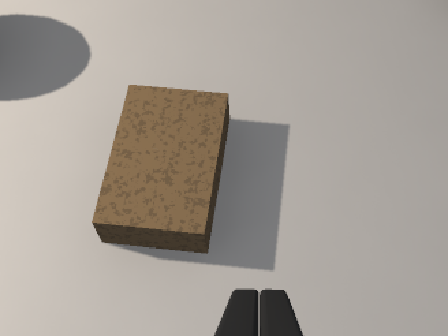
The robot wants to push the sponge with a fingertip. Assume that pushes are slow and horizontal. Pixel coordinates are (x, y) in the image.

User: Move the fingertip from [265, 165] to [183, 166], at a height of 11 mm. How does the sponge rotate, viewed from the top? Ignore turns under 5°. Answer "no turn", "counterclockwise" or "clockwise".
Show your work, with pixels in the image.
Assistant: In the image, it goes mostly left.
The center of mass is at [166, 165].
The push's line passes through the center of mass.
Pushing left, through the center of mass, slides it with almost no turn.
Answer: no turn
